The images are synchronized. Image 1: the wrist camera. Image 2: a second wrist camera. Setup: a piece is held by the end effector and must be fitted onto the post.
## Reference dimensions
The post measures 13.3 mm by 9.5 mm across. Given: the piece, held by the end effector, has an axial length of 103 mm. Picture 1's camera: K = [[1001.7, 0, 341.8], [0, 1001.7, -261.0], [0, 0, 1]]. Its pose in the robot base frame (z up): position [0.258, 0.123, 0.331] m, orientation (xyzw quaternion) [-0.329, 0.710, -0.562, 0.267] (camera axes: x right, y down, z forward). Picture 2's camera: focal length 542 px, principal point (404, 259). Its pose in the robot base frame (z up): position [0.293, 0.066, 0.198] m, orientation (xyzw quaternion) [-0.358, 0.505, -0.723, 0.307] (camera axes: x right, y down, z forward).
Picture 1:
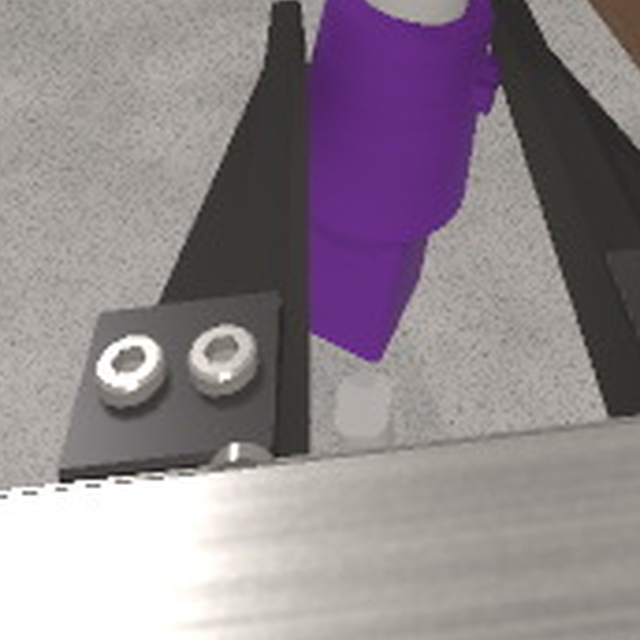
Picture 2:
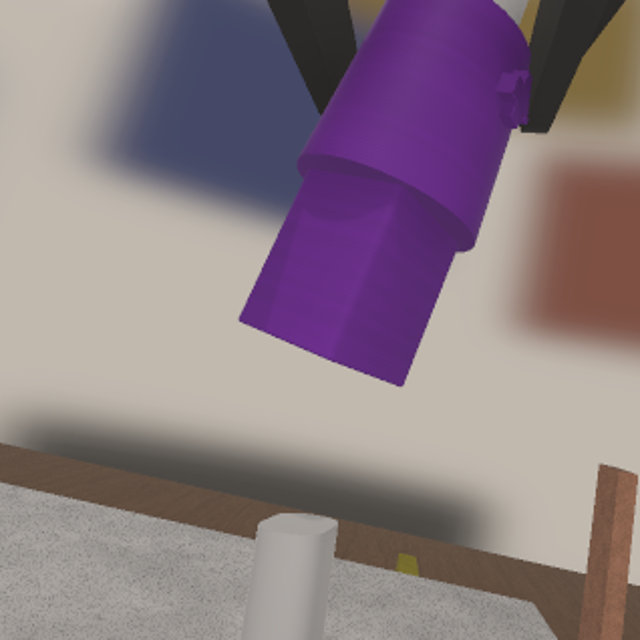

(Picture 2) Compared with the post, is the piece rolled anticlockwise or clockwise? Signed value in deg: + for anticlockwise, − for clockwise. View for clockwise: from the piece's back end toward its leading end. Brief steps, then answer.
Across its leading end, its midline runs from (281, 337) to (371, 376)
Matched to the post, that would run from (272, 334) to (378, 378)
So it's rolled about 18° clockwise
Final answer: -18
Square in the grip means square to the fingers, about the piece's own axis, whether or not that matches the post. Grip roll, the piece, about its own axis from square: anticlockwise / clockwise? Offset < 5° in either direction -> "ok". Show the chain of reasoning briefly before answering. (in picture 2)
Across its leading end, its midline runs from (281, 337) to (371, 376)
Square in the fingers, that would run from (269, 333) to (379, 379)
So it's rolled about 25° clockwise
Final answer: Clockwise
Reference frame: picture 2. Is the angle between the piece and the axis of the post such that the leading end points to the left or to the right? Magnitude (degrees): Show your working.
Leading end at (323, 355)
50 mm back along its center line: (443, 78)
If it were straight, that would be at (365, 68)
The difference has a component of 76.7 px to the right
At about 5.81 px/mm, that's 76.7 / 5.81 = 13.2 mm
Its back end leans asin(13.2 / 50) = 15° that way, so its leading end points to the left
Final answer: 15° left
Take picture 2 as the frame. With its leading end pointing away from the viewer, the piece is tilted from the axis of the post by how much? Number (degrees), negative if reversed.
5
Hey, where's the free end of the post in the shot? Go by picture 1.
(363, 403)
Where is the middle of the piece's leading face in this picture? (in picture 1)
(350, 296)
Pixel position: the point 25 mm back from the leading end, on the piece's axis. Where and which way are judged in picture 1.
(376, 169)
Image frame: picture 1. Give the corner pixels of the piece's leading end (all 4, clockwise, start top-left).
(327, 235), (421, 277), (377, 368), (273, 316)
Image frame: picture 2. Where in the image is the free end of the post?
(299, 523)
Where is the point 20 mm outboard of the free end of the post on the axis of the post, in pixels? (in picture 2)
(320, 380)
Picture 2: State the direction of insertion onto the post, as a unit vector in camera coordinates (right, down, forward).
[-0.11, 0.96, -0.25]
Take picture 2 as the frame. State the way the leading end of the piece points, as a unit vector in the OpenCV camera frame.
[-0.38, 0.91, -0.20]
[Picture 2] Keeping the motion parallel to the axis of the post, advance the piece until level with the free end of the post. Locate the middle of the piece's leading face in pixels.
(299, 525)
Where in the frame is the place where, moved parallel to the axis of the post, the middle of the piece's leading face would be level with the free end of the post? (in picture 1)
(365, 411)
